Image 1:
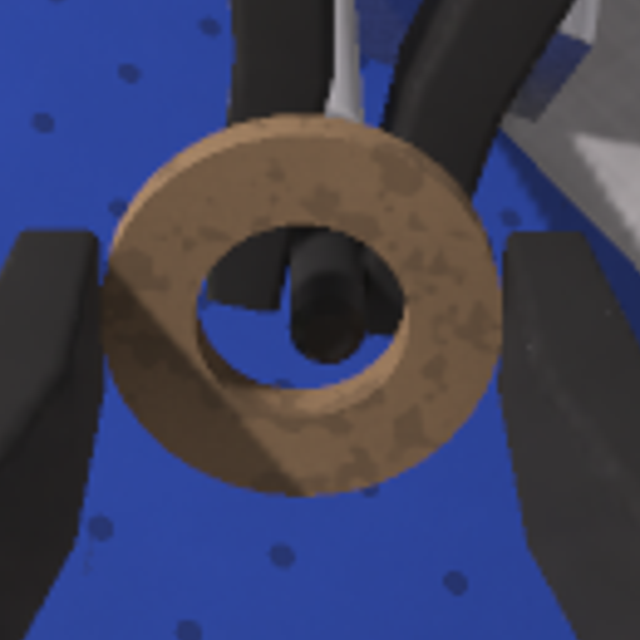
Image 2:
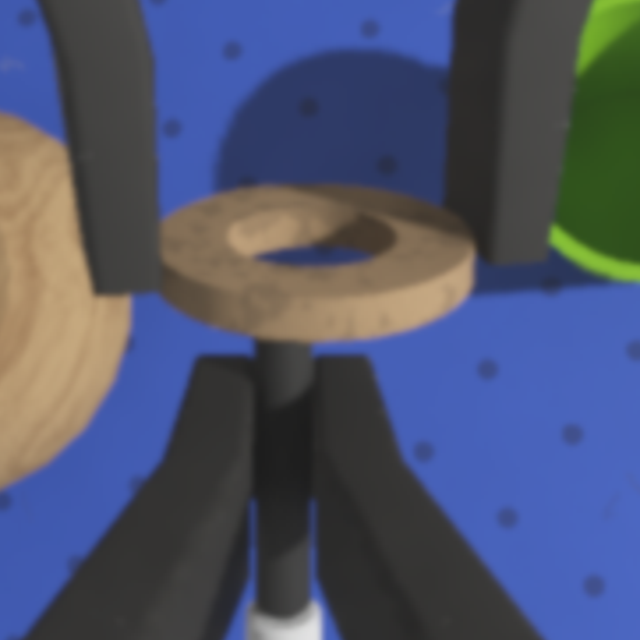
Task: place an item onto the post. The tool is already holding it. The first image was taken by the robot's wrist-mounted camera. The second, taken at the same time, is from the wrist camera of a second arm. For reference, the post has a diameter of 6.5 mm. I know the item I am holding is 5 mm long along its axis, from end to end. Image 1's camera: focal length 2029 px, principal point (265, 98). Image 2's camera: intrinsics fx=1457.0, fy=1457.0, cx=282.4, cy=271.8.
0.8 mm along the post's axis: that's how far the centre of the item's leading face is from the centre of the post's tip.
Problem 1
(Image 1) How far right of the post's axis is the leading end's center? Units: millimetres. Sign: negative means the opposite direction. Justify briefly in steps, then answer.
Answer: Leading end at (301, 297), post at (327, 336)
Gap along the axis ≈ 0.8 mm
Pushed straight on, it lands at (301, 292)
Its miss has a component of 25.9 px left
Scale that way ≈ 11.9 px/mm
Offset = 25.9 / 11.9 = 2.2 mm
Final answer: -2.2

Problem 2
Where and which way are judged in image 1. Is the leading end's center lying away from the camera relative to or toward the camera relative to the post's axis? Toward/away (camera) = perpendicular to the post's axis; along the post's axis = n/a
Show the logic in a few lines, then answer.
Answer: Image 1: leading end at (301, 297), post at (327, 336)
Image 2: leading end at (312, 276), post at (282, 270)
Let g be the gap along the axis, d the offset away from image 1's camera, and s the offset to the right in image 1
s ≈ -2.2 mm
In image 1 it looks -3.3 mm out along the axis: 0.47 g + 0.88 d + 0.01 s = -3.3
In image 2 it looks -0.6 mm out along the axis: 0.93 g + 0.37 d - 0.08 s = -0.6
Solving: g = 0.8 mm, d = -4.2 mm
Final answer: toward

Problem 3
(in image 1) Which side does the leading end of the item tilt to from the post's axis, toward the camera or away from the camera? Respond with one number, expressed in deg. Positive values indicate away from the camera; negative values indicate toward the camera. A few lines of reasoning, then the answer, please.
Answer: If it were straight, the item would be seen about 27° from end-on
It's seen about 26° from end-on
Its tail end leans 27 - 26 = 1° toward the camera, so its leading end points away from the camera
Final answer: 1

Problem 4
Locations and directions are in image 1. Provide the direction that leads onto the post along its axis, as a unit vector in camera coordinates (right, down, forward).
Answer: [0.02, -0.36, 0.93]

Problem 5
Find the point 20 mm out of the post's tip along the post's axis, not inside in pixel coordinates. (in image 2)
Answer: (282, 87)

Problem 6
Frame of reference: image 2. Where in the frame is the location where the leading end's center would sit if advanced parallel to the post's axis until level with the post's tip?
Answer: (312, 283)

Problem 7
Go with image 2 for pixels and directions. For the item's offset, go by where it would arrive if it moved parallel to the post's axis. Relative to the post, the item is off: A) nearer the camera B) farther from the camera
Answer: A

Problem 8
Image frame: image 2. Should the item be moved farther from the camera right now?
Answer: Yes
